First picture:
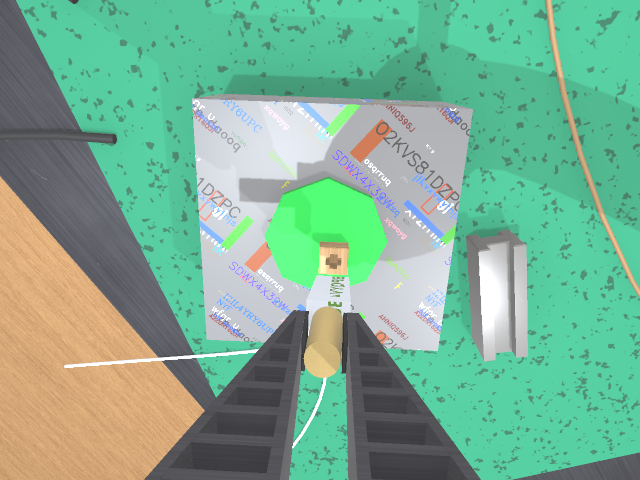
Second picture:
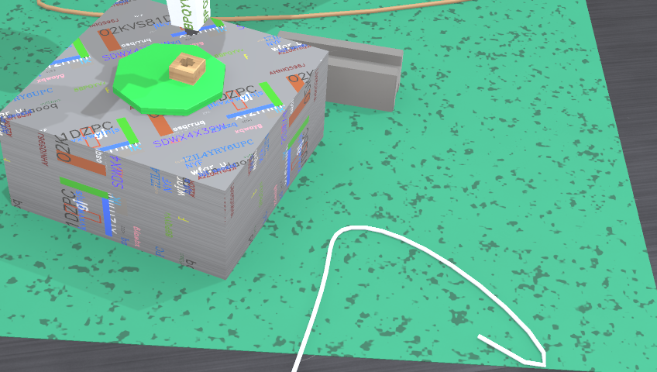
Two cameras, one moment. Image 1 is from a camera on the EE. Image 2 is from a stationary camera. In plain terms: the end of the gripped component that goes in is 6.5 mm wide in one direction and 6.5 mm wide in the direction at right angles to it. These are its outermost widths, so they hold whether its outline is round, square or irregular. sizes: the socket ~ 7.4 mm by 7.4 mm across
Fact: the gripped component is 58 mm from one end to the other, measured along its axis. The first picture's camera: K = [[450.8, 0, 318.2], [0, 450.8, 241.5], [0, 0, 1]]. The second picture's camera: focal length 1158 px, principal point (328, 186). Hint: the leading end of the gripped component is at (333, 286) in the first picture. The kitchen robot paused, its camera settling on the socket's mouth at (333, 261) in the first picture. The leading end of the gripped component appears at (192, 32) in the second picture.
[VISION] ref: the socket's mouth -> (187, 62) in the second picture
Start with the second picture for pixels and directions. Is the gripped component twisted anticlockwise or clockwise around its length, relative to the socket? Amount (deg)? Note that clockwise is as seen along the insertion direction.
0.0 degrees
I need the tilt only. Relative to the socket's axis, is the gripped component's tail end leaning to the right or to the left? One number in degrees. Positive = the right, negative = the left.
-4.0
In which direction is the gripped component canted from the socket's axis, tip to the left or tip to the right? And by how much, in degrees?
4.0 degrees right
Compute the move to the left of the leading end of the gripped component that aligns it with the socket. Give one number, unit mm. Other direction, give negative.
3.0
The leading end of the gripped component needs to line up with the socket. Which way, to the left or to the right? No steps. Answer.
left
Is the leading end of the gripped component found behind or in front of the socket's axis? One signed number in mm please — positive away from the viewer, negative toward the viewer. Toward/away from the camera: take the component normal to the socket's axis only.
-1.6
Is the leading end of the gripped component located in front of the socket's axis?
yes
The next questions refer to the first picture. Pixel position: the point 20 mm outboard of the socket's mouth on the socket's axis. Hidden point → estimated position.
(333, 279)
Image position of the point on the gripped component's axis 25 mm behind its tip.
(329, 311)
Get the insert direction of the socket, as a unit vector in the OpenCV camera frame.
[0.04, -0.35, 0.94]
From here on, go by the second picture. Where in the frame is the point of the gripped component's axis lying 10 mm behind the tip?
(190, 15)
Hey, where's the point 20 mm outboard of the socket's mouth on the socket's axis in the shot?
(186, 29)
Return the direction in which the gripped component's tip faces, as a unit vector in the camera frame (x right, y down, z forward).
[0.01, 0.73, 0.69]
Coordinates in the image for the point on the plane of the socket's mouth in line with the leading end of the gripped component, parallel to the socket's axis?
(193, 63)
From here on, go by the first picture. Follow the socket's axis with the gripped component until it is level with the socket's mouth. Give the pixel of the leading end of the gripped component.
(333, 268)
